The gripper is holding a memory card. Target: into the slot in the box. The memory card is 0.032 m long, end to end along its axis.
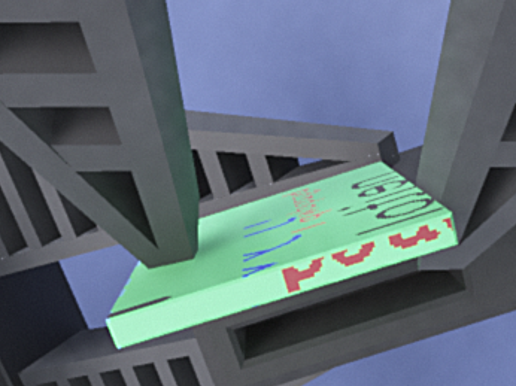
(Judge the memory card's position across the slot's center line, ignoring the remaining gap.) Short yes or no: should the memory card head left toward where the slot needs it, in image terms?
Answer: No
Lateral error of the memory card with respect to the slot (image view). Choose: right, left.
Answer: Left
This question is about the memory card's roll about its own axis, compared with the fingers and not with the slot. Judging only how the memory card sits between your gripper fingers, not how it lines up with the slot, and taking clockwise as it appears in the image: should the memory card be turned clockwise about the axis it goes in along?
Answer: Yes
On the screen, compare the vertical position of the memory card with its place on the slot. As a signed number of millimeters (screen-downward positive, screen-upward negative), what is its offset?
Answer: -11.1 mm
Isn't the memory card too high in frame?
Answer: Yes
